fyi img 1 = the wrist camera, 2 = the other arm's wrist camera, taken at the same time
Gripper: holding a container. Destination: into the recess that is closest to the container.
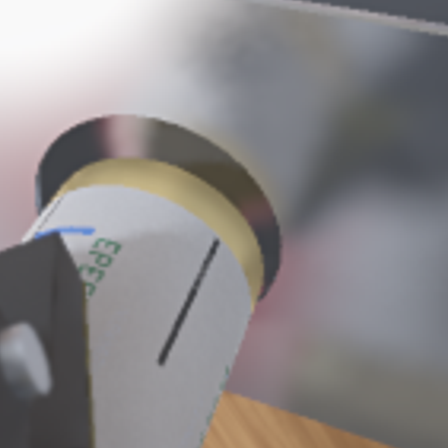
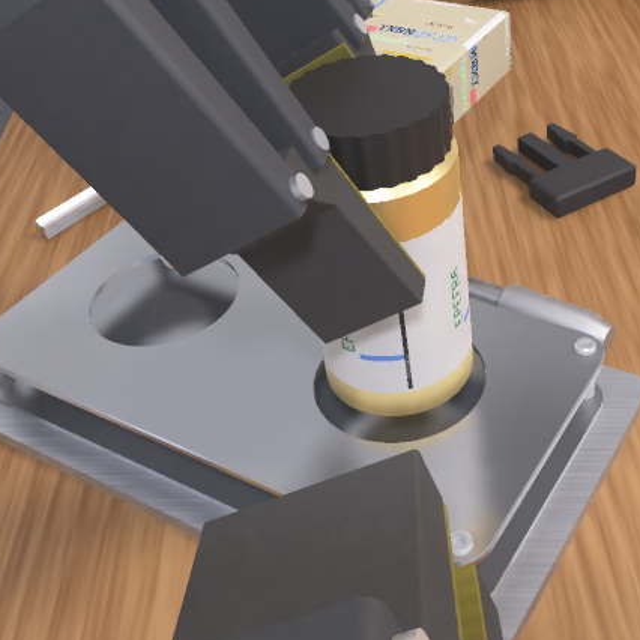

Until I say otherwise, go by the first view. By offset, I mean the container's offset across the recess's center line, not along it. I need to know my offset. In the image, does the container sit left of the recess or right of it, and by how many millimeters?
Right of it, 2.1 mm
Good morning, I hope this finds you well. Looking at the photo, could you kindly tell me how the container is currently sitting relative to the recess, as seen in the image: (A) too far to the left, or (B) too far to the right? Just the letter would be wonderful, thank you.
B
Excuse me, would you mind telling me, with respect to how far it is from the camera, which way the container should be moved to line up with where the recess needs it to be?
Nearer the camera
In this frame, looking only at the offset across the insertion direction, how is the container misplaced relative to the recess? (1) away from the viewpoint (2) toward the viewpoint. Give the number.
1
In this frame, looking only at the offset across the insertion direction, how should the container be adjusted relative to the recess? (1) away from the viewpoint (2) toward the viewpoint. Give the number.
2
